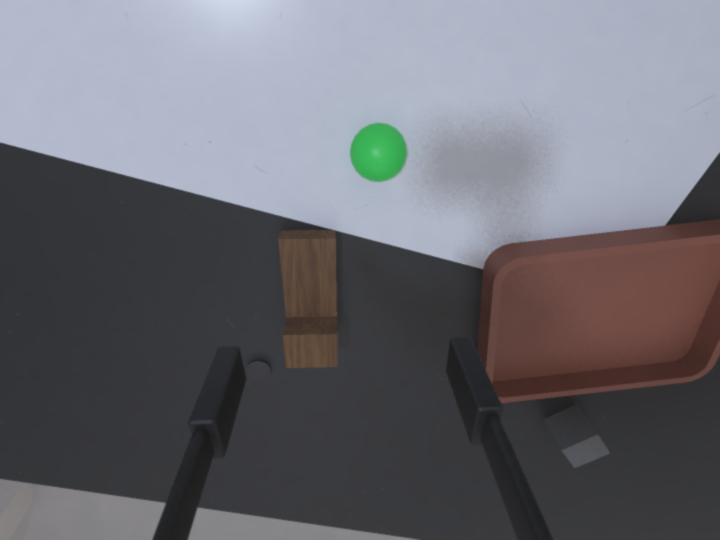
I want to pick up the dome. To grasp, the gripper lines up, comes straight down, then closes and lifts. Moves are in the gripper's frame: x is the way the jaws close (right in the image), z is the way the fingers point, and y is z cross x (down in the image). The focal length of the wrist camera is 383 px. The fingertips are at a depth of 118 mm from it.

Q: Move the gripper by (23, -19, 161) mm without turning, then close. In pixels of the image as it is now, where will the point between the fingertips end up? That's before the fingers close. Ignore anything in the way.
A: (376, 163)

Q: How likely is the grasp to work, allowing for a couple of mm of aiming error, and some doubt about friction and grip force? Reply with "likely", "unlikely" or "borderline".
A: borderline

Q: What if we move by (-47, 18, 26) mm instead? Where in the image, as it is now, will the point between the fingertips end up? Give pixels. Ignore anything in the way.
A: (223, 351)
